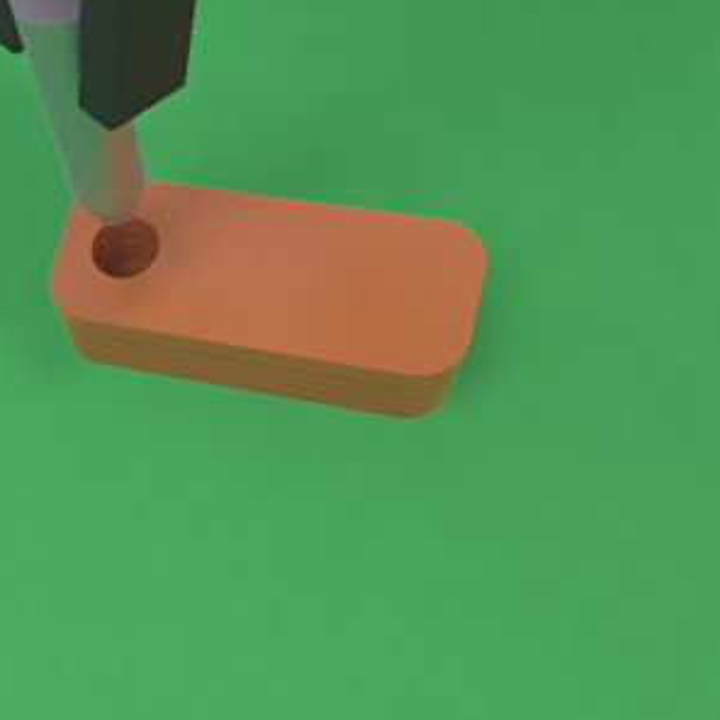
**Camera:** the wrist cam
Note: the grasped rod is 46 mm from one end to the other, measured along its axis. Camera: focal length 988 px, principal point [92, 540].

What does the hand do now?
It's lined up and straight, so slide it straight in.
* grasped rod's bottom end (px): [114, 206]
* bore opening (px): [125, 247]
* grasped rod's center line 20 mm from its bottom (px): [93, 127]
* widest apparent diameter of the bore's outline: 70 px
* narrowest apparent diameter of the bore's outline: 60 px
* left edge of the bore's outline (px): [91, 257]
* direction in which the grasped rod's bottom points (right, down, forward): [0.17, 0.26, 0.95]
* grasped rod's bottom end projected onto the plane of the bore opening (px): [124, 247]
